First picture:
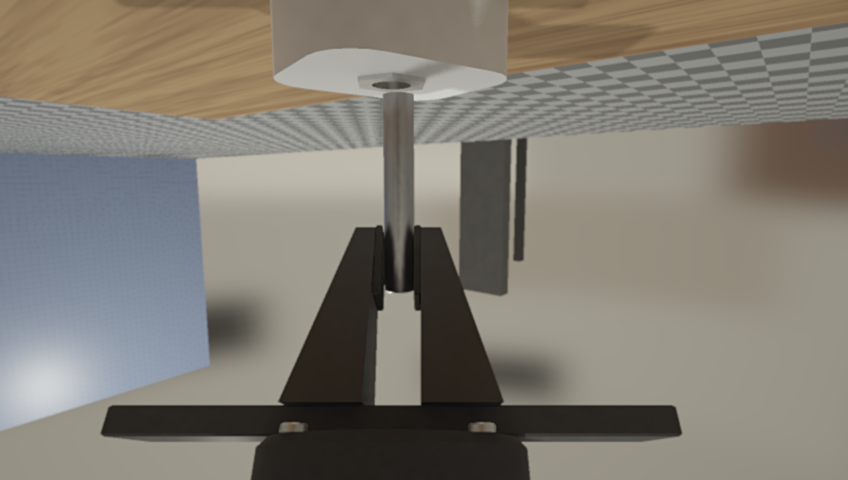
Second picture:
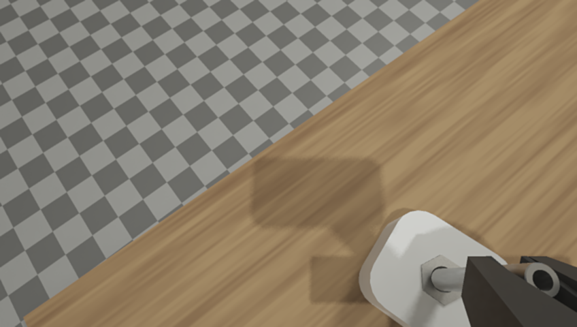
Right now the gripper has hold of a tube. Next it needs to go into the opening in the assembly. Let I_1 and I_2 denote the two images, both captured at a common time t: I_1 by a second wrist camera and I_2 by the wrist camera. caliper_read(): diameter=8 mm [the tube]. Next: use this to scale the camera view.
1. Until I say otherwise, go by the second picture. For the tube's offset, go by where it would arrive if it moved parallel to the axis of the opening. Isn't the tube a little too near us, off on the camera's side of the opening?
Yes
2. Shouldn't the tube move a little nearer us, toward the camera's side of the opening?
No
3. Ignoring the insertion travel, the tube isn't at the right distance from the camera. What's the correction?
Move it farther from the camera.
